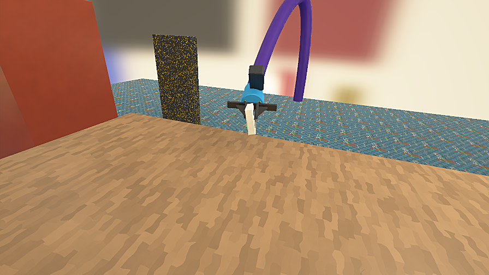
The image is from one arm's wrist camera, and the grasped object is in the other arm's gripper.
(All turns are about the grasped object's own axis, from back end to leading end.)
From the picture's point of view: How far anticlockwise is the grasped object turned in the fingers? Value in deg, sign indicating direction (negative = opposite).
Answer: 12

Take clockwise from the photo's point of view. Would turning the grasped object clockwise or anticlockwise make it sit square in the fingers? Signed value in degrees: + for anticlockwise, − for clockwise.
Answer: -12
